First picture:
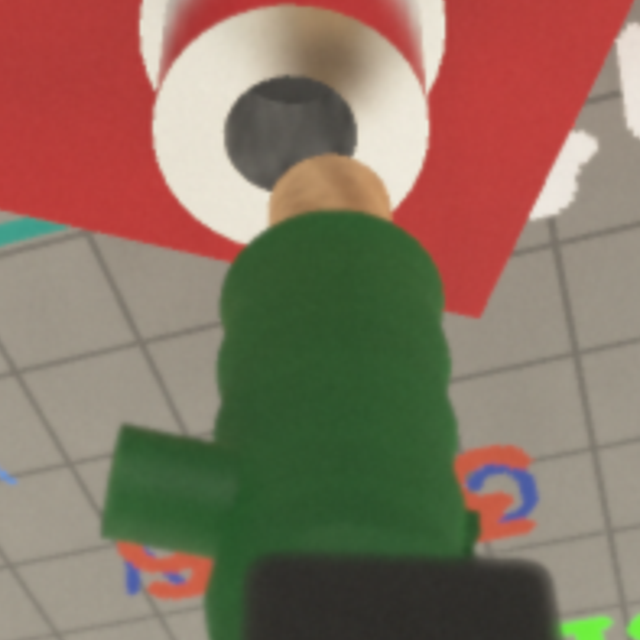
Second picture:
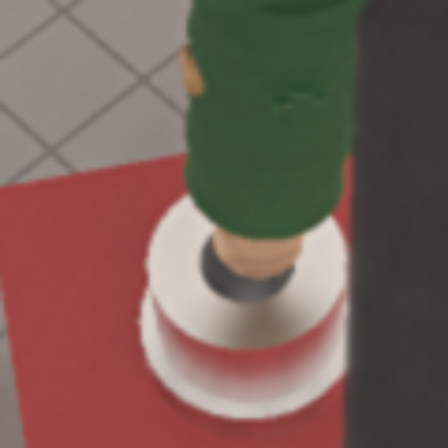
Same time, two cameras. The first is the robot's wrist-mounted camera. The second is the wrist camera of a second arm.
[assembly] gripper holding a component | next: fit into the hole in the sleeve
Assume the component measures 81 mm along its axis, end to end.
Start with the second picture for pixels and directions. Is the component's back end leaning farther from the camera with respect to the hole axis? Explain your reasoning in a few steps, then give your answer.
Leading end at (258, 241)
30 mm back along its center line: (275, 70)
If it were straight, that would be at (251, 77)
The difference has a component of 7.0 px farther from the camera
At about 8.83 px/mm, that's 7.0 / 8.83 = 0.8 mm
Its back end leans asin(0.8 / 30) = 2° that way, so its leading end points closer to the camera
Answer: yes
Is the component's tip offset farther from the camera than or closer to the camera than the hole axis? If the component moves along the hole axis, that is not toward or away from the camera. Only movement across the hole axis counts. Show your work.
The second picture: leading end at (258, 241), hole at (247, 260)
The first picture: leading end at (329, 208), hole at (290, 137)
Let g be the gap along the axis, d the offset away from the second picture's camera, and s the offset to the right in the second picture
s ≈ 1.3 mm
In the second picture it looks 2.1 mm out along the axis: 0.49 g + 0.87 d - 0.01 s = 2.1
In the first picture it looks 5.2 mm out along the axis: 0.56 g - 0.34 d - 0.76 s = 5.2
Solving: g = 9.3 mm, d = -2.8 mm
Answer: closer
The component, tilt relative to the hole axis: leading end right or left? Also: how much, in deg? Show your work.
Leading end at (258, 241)
30 mm back along its center line: (275, 70)
If it were straight, that would be at (251, 77)
The difference has a component of 24.5 px right
At about 10.86 px/mm, that's 24.5 / 10.86 = 2.3 mm
Its back end leans asin(2.3 / 30) = 4° that way, so its leading end points left
Answer: 4° left
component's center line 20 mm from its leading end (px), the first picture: (333, 368)
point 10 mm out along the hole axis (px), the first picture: (289, 214)
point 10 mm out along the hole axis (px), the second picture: (244, 215)
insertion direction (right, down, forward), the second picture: [-0.04, 0.49, 0.87]
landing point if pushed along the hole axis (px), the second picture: (260, 282)
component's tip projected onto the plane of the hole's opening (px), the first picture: (328, 137)
